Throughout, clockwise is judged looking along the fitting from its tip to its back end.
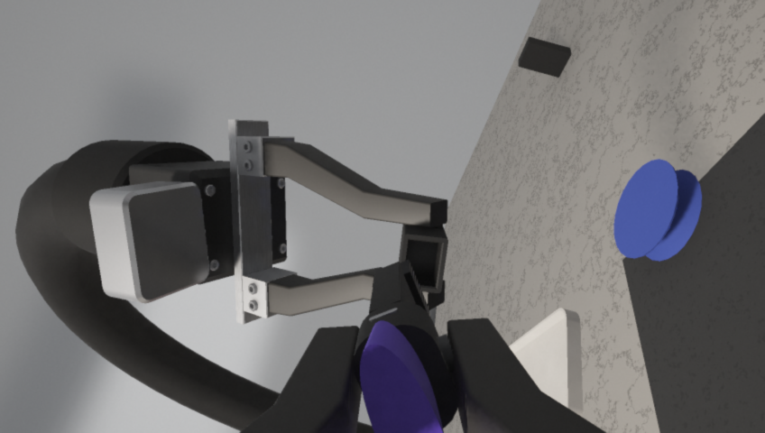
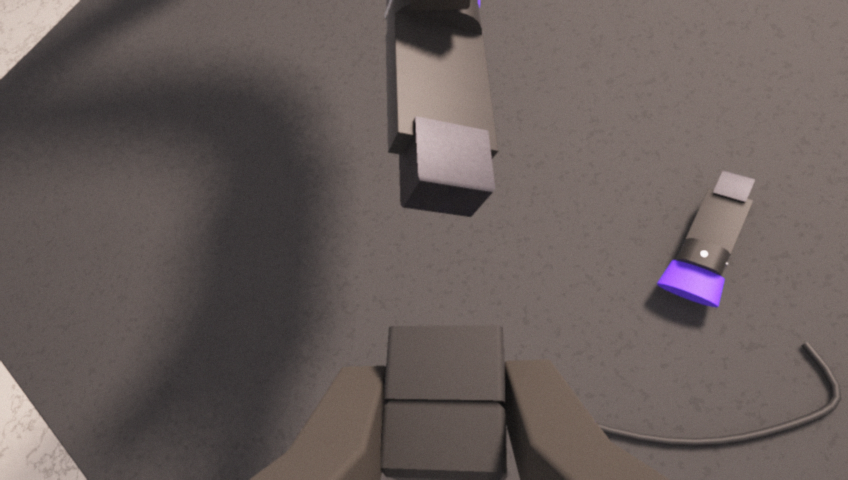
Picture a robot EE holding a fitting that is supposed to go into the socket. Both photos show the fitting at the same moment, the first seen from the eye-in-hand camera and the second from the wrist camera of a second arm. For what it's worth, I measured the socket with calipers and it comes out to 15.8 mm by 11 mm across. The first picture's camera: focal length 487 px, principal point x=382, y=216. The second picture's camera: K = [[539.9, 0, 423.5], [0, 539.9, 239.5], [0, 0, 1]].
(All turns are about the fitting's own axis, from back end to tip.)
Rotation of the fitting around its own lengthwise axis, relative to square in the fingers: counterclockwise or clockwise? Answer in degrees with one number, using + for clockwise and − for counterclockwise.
18
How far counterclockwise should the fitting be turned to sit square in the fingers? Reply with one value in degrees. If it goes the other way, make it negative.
18
